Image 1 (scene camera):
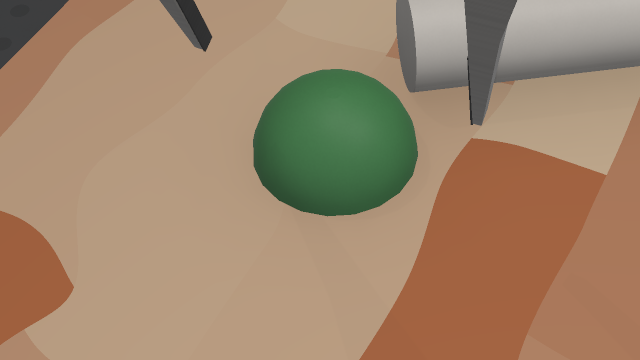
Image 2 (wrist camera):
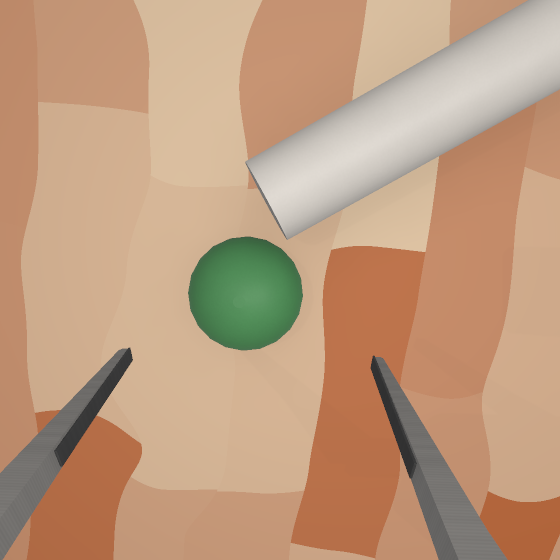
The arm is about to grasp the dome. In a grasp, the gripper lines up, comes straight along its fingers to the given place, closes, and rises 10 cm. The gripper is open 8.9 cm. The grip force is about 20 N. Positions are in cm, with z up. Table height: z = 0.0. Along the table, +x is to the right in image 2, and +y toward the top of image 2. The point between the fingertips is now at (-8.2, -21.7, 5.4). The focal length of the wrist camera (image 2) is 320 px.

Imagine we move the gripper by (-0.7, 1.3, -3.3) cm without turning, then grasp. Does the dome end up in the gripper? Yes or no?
No

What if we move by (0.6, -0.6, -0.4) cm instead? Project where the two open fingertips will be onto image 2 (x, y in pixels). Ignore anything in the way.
(154, 365) and (384, 373)

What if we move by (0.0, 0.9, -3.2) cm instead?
(163, 312) and (352, 319)

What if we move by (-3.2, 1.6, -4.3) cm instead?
(105, 294) and (283, 300)

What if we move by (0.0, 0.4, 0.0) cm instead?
(131, 343) and (371, 351)

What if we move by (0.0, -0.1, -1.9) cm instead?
(151, 342) and (358, 349)

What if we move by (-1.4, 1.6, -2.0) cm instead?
(119, 302) and (326, 308)
